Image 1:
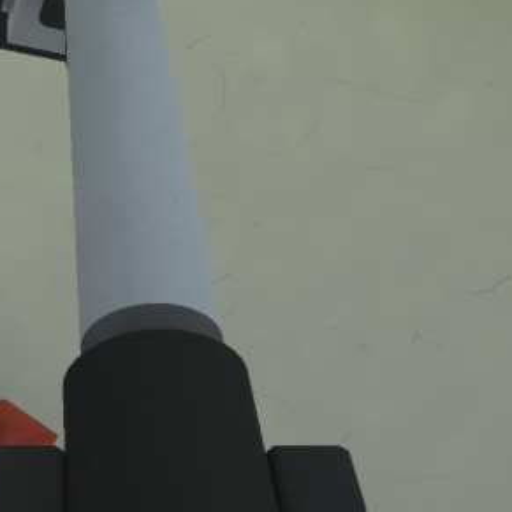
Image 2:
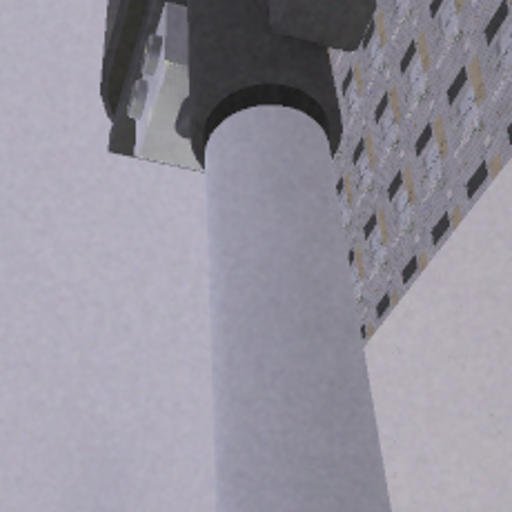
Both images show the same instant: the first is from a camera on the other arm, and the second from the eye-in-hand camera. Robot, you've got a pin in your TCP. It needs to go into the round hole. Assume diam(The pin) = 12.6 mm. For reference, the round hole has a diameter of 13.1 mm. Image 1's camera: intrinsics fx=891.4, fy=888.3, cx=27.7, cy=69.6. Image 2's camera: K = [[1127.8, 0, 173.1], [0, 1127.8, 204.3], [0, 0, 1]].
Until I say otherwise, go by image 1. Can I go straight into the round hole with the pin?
Yes. It's lined up and straight, so guide it straight in.
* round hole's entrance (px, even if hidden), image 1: x=154, y=380
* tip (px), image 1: x=151, y=346
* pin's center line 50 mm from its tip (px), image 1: x=113, y=19
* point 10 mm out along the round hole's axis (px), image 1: x=142, y=286
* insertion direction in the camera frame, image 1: [0.00, 0.62, -0.78]
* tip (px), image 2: x=267, y=156
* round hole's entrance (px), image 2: x=266, y=136
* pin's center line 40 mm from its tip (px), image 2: x=300, y=488
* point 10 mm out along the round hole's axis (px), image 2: x=272, y=198
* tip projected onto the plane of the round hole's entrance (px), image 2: x=265, y=136
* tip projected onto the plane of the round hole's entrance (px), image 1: x=155, y=380
